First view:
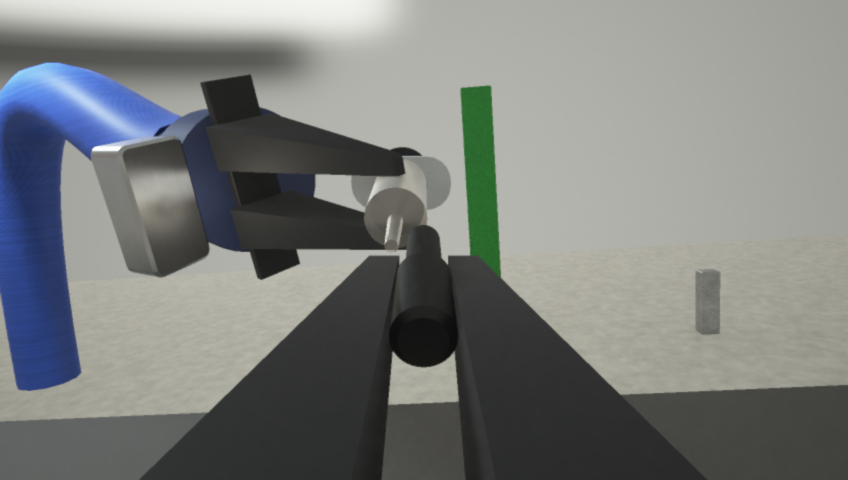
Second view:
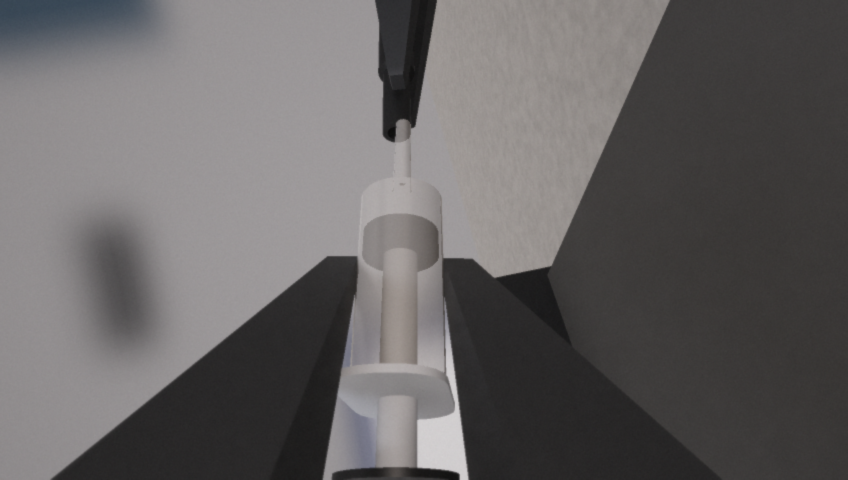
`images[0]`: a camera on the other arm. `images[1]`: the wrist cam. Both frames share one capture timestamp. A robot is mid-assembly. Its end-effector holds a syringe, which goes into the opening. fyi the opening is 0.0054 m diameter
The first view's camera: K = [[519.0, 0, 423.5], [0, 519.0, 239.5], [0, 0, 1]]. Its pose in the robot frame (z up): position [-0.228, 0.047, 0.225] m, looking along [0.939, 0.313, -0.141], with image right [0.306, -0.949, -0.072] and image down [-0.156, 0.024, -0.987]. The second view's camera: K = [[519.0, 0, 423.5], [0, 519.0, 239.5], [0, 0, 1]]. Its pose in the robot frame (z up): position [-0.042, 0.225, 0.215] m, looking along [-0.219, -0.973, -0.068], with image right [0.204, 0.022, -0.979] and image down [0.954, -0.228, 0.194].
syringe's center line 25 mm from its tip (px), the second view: (401, 201)
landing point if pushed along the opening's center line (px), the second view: (403, 110)
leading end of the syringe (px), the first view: (391, 246)
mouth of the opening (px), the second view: (396, 133)
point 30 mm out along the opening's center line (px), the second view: (397, 222)
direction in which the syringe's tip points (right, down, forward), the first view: [0.01, 0.33, -0.94]
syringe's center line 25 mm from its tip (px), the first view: (395, 218)
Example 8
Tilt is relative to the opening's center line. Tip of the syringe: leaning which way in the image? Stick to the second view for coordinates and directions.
Right
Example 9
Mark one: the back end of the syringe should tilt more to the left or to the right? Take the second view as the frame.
right
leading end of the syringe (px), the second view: (403, 124)
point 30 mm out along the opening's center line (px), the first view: (423, 210)
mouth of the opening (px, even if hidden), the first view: (423, 240)
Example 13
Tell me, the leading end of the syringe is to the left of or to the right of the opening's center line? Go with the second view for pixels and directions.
right
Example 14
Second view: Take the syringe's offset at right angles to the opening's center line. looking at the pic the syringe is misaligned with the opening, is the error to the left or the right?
to the right
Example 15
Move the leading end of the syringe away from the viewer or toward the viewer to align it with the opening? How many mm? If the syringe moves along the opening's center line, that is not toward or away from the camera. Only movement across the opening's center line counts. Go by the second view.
8.9 mm away
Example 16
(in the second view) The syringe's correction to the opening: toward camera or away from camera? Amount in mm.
Away from camera, 8.9 mm.
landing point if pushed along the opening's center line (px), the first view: (390, 252)
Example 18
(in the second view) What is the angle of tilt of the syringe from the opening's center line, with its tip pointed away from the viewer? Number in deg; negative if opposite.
0.1
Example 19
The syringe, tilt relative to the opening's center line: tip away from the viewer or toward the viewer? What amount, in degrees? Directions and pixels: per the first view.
1.5 degrees away
